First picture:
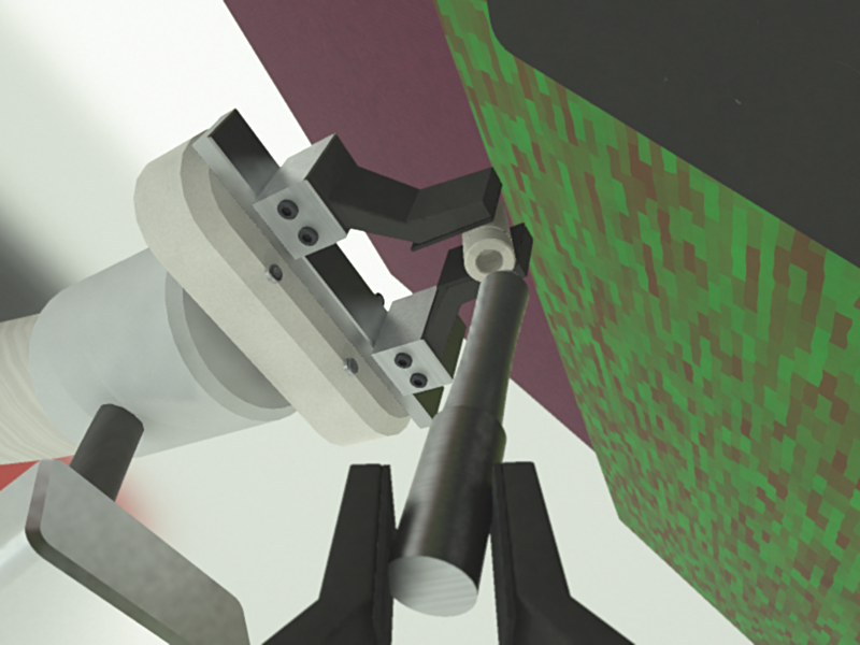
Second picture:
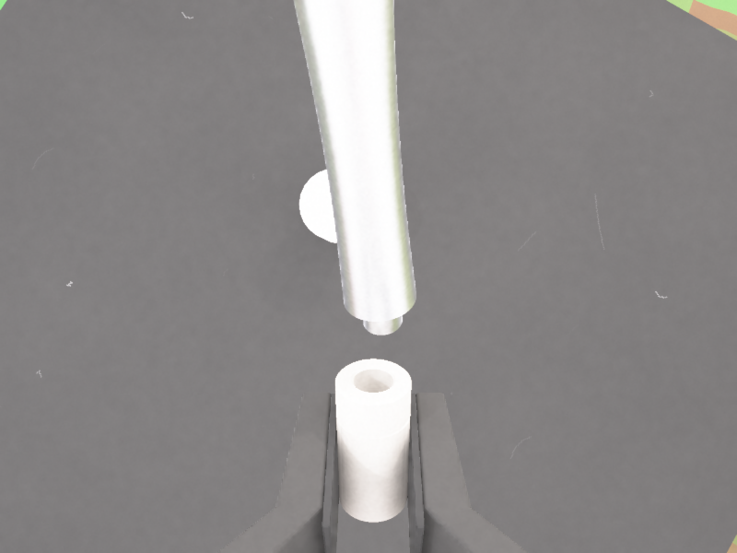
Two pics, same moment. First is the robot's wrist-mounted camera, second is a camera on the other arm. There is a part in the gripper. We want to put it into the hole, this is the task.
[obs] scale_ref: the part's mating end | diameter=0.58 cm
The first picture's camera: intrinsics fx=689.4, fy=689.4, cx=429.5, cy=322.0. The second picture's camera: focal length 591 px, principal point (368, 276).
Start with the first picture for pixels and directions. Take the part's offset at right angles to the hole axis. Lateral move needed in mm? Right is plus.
-3 mm

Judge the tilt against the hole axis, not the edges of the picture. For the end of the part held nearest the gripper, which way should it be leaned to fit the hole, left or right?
right

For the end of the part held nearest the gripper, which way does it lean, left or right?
left
